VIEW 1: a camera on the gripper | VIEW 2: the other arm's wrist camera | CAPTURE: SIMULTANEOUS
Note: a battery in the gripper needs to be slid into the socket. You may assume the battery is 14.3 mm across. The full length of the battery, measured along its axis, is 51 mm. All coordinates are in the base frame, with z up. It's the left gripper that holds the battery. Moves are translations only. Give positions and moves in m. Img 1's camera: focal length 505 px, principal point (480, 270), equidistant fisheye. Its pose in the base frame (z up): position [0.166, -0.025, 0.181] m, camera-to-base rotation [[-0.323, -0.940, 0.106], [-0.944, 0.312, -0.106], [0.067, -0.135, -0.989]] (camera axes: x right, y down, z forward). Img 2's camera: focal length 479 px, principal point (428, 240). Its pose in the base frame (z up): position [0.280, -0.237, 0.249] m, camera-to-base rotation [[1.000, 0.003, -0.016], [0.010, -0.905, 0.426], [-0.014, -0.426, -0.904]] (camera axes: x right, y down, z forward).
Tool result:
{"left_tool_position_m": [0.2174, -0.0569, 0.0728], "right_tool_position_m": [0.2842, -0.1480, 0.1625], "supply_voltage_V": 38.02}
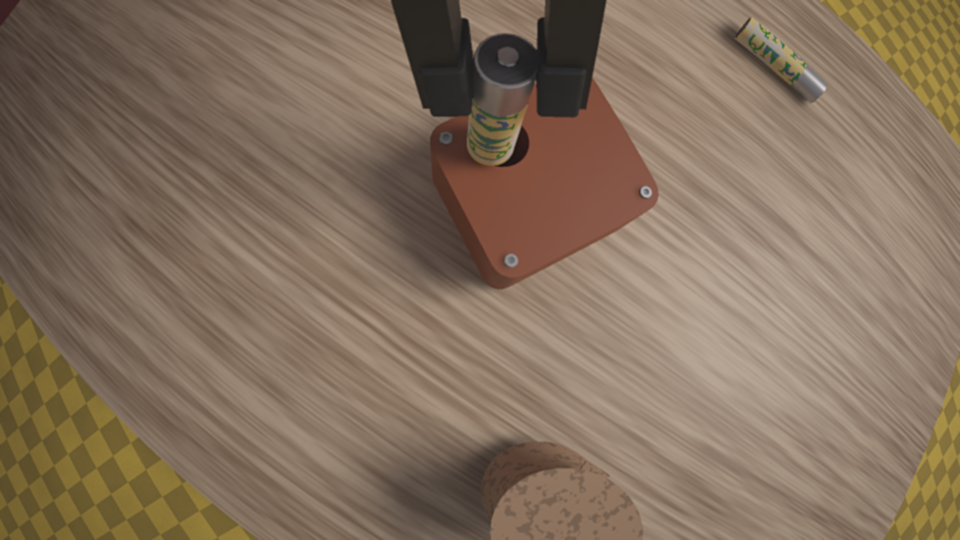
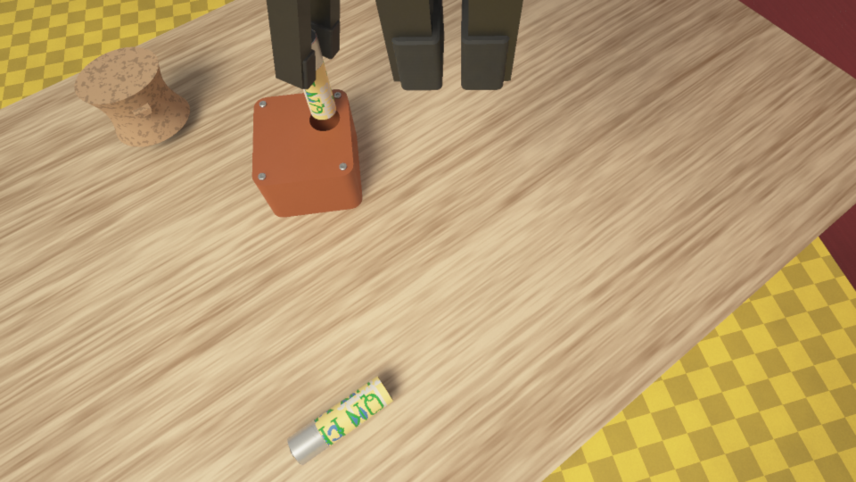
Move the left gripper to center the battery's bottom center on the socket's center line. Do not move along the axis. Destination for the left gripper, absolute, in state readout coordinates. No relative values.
[0.2180, -0.0612, 0.0728]
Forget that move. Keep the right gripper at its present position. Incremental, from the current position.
[0.0000, 0.0000, 0.0000]
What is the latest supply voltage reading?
38.02 V
